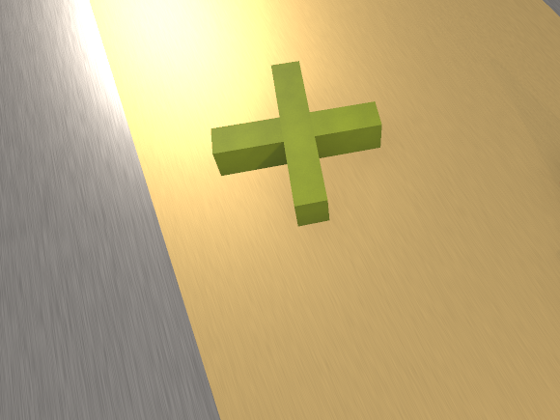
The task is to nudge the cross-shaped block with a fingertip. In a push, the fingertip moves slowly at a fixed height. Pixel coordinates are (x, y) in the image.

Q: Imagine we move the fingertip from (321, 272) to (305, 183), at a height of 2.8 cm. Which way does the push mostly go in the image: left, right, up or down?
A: up

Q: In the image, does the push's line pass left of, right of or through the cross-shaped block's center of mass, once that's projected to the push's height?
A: Through it

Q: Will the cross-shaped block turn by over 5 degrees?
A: No.
